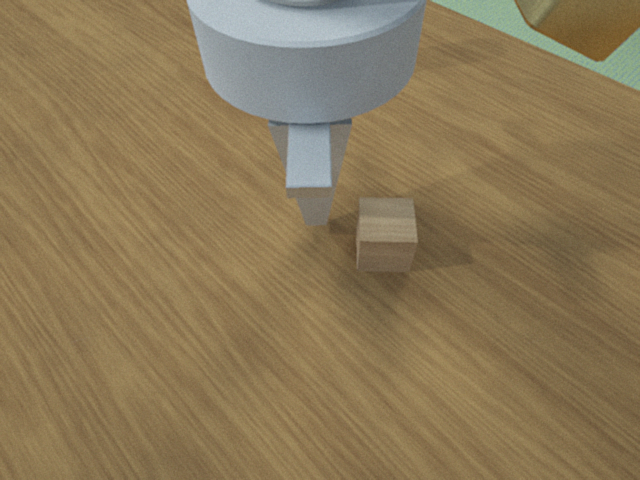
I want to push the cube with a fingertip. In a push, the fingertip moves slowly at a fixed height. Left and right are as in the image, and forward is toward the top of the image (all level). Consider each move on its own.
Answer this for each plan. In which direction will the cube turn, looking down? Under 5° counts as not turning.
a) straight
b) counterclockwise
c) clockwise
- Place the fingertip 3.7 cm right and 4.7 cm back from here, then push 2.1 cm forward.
a
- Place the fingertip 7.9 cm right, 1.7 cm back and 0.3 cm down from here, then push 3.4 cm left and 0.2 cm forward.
a
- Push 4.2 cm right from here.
c
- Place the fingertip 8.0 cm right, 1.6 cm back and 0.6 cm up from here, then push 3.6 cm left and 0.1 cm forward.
a
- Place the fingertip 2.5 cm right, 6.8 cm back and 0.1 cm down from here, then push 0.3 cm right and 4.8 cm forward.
c
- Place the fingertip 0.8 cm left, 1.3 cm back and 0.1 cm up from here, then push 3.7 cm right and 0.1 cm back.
a
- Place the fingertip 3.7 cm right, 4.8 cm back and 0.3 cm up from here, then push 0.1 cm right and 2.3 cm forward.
a
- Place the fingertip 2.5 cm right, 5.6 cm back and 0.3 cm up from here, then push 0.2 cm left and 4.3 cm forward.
c
